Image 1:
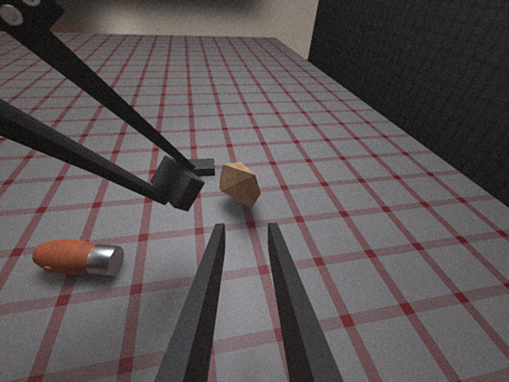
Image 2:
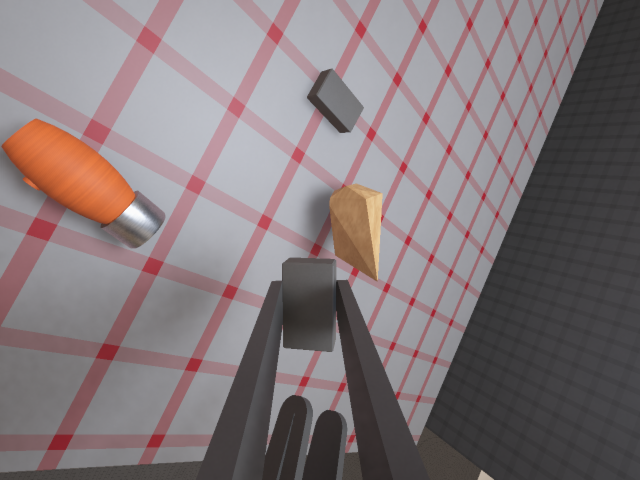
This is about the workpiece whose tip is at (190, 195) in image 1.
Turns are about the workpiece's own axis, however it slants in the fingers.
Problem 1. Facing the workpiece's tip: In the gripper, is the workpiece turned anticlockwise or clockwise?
anticlockwise

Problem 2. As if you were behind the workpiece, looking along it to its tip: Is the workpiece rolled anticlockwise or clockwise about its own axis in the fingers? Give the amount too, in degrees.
clockwise, 11 deg

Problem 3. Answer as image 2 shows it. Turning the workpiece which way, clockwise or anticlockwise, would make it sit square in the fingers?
anticlockwise

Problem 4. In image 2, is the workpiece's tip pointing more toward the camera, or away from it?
away
